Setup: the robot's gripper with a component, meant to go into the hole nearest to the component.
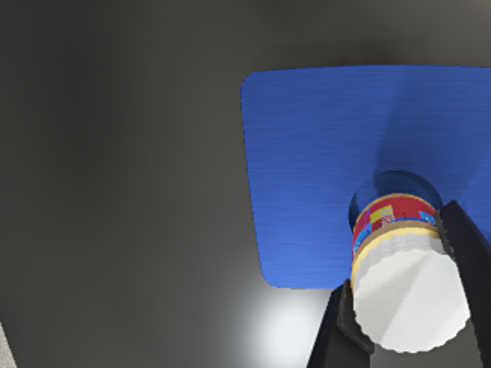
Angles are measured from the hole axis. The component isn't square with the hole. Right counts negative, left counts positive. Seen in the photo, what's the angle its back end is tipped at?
-4°
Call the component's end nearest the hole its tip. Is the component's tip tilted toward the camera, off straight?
No.
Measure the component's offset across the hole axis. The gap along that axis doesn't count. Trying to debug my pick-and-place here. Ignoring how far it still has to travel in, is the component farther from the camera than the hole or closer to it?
Farther
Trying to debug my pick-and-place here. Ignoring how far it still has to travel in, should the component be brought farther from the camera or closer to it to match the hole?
Closer
